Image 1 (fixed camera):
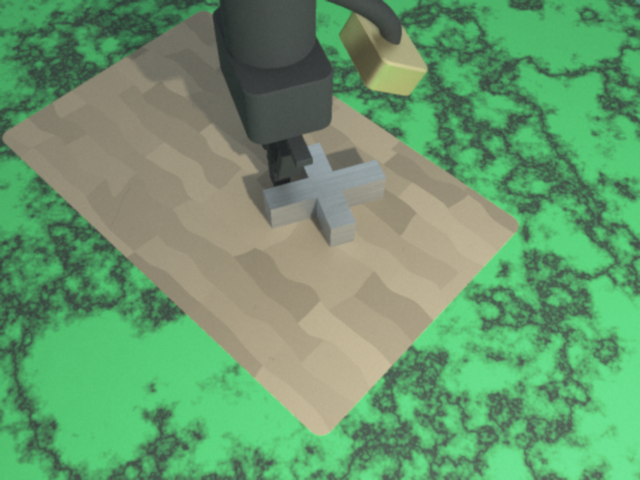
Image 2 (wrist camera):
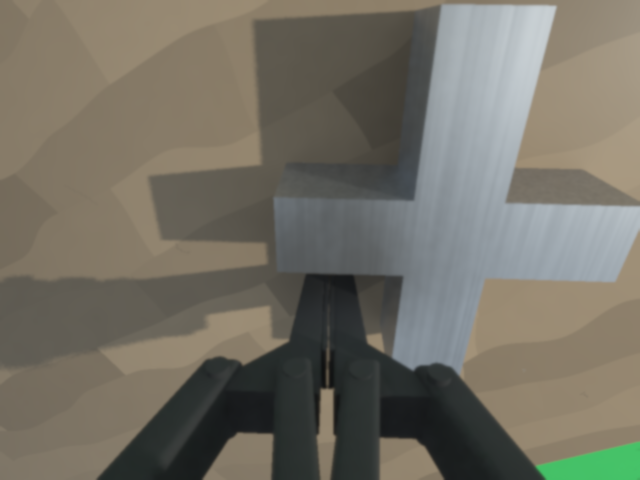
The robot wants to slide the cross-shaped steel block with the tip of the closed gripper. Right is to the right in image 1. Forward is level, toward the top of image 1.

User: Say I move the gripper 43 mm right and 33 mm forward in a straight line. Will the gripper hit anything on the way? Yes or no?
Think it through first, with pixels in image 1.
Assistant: Path of the gripper's tip: [280, 180] to [335, 148]
Height above the table: 8 mm to 8 mm
After 12 mm, a finger hits the cross-shaped steel block at [303, 176].
Answer: Yes
